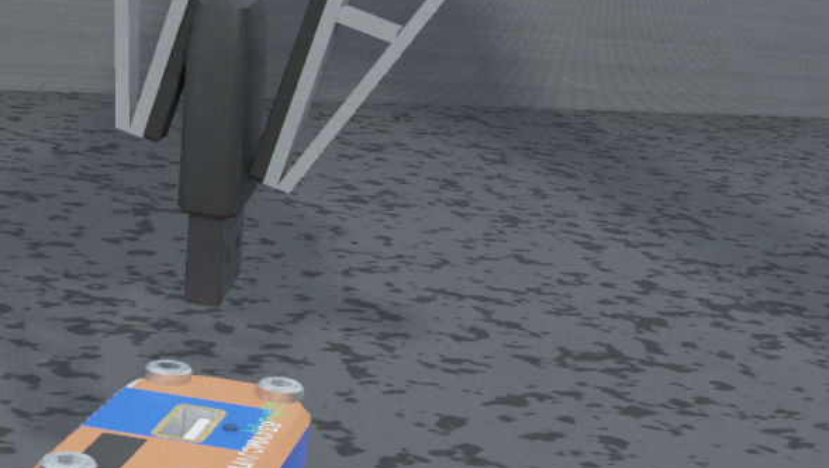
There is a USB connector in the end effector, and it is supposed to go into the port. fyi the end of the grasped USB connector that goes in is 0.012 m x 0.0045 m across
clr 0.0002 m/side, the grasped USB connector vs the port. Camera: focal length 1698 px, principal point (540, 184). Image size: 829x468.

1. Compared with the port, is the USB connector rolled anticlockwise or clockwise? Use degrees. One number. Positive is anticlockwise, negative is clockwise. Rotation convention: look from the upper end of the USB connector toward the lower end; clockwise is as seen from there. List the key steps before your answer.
Across its lower end, its midline runs from (194, 285) to (229, 290)
Matched to the port, that would run from (195, 285) to (229, 290)
So it's rolled about 2° anticlockwise
Final answer: 2
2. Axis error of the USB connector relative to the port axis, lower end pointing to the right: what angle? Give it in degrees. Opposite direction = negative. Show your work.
Lower end at (212, 288)
30 mm back along its center line: (227, 59)
If it were straight, that would be at (239, 54)
The difference has a component of 11.0 px to the left
At about 8.29 px/mm, that's 11.0 / 8.29 = 1.3 mm
Its upper end leans asin(1.3 / 30) = 2° that way, so its lower end points to the right
Final answer: 2
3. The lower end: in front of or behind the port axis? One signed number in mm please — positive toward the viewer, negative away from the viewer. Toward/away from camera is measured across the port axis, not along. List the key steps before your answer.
Lower end at (212, 288), port at (189, 422)
Gap along the axis ≈ 18.4 mm
Pushed straight in, it lands at (196, 426)
Its miss has a component of 2.9 px toward the viewer
Scale that way ≈ 2.49 px/mm
Offset = 2.9 / 2.49 = 1.2 mm
Final answer: 1.2
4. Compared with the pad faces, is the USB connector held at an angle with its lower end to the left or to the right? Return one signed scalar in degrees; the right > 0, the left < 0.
13
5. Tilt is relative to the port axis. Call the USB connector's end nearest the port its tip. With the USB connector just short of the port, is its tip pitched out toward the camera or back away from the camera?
Back away from the camera
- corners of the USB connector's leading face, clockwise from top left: (206, 269), (240, 273), (219, 308), (182, 303)
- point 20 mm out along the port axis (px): (206, 273)
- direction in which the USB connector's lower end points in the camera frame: [-0.12, 0.94, 0.31]
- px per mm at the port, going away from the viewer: 2.5
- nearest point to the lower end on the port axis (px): (205, 285)
